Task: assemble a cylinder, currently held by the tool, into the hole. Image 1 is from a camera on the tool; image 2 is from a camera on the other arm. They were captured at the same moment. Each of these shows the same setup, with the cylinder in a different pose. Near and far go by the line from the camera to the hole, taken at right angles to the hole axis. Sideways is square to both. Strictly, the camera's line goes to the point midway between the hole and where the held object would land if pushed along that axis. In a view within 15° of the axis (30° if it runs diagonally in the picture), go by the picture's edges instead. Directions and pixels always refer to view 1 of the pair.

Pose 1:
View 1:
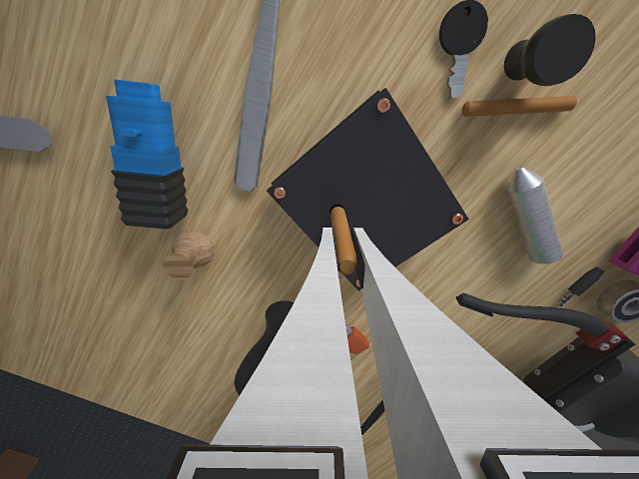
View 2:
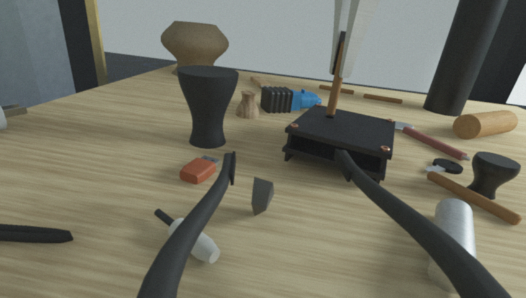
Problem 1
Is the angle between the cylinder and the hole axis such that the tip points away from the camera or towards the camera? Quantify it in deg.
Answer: away, 2 deg
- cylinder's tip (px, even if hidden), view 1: (337, 212)
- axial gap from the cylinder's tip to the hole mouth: 2 mm

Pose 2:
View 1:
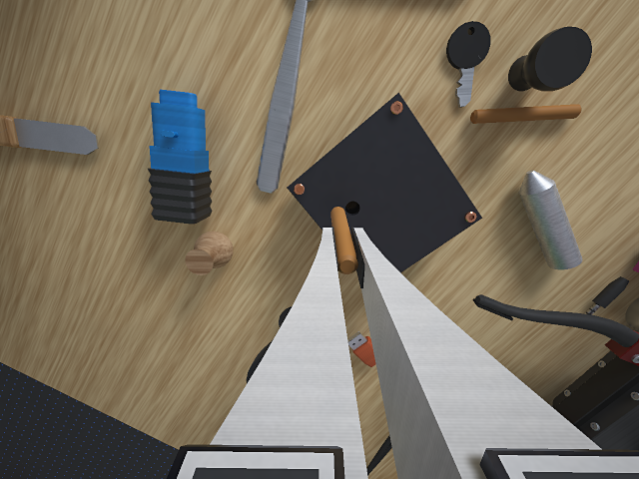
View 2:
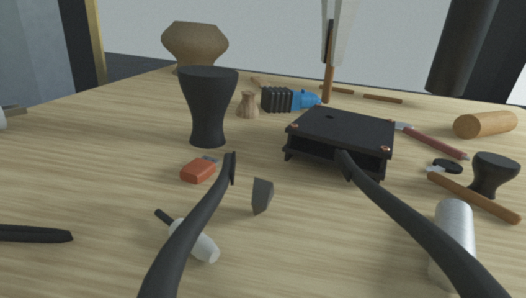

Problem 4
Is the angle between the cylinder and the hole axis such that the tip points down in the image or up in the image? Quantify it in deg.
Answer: up, 6 deg
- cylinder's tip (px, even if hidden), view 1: (337, 212)
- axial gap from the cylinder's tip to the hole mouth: 11 mm

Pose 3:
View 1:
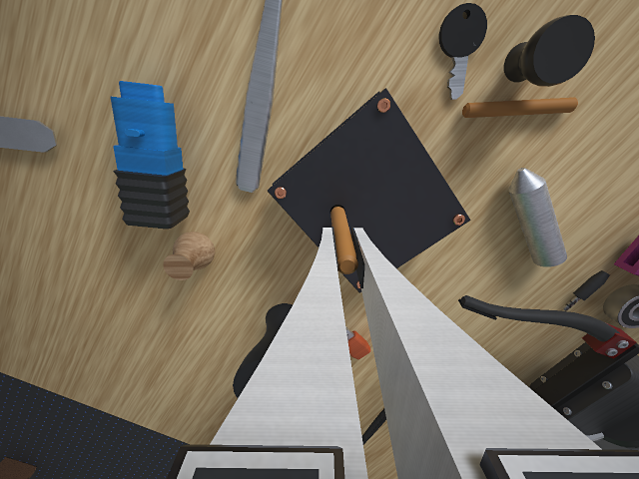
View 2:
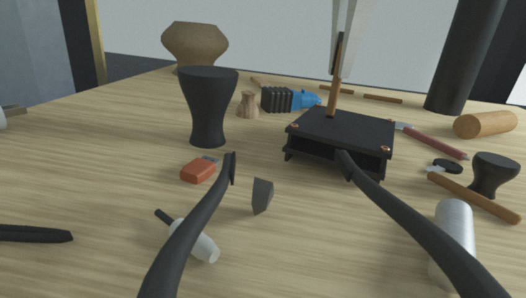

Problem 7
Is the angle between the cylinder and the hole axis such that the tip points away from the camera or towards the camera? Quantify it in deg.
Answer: 0 deg
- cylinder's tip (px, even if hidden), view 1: (337, 212)
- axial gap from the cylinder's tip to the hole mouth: 2 mm

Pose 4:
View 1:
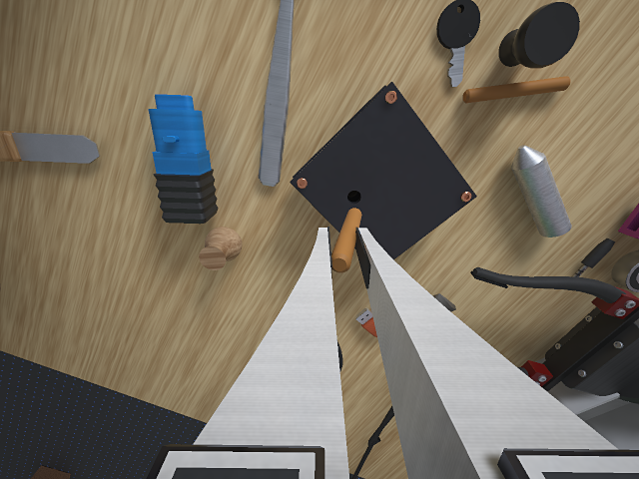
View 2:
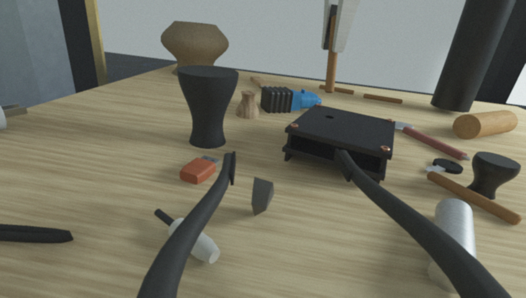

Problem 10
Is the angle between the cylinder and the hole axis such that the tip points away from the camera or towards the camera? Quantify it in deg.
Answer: away, 5 deg
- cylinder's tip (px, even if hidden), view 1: (354, 214)
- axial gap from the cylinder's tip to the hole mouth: 22 mm

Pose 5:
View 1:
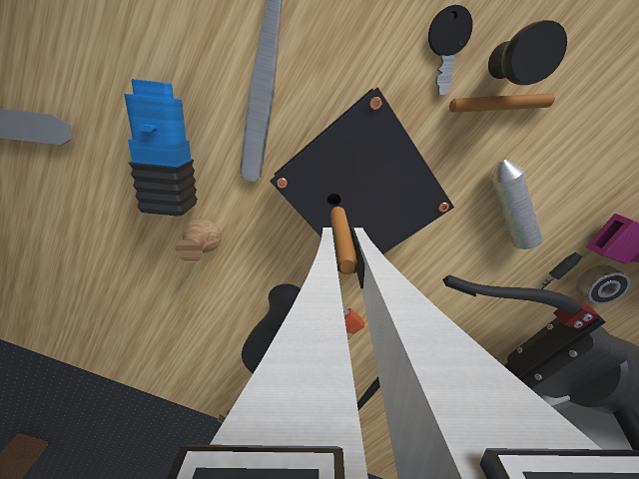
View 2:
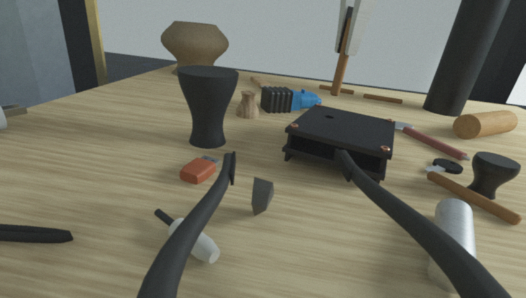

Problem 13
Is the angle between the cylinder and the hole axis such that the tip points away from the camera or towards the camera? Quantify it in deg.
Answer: away, 3 deg
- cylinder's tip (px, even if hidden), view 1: (337, 212)
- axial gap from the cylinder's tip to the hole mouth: 20 mm
